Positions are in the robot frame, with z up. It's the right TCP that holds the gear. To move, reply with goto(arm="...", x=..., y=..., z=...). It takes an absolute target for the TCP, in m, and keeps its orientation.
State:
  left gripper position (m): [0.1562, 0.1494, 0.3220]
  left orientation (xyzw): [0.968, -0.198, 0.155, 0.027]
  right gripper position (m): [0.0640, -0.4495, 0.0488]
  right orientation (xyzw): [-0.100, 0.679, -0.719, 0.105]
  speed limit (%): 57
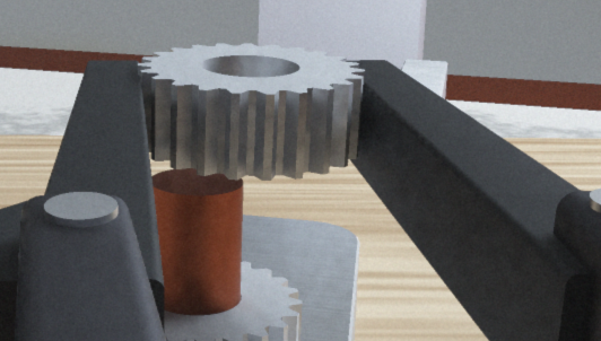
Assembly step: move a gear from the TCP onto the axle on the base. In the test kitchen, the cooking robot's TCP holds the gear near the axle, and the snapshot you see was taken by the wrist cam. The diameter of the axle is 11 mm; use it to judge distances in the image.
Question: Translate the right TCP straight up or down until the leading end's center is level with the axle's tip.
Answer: goto(arm="right", x=0.0640, y=-0.4495, z=0.0442)

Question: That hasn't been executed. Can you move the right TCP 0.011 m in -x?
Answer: goto(arm="right", x=0.0530, y=-0.4495, z=0.0488)
